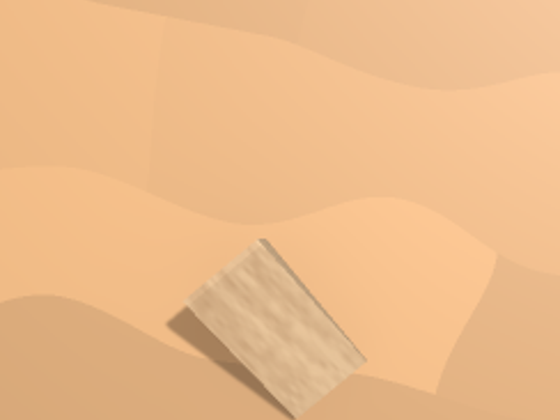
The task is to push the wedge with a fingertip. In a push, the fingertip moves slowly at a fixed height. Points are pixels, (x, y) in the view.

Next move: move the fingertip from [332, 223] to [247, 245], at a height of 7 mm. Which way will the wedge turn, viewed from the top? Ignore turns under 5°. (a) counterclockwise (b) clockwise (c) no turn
a

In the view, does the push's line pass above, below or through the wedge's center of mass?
Above it

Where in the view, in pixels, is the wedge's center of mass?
[266, 315]

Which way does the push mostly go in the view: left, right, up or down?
left
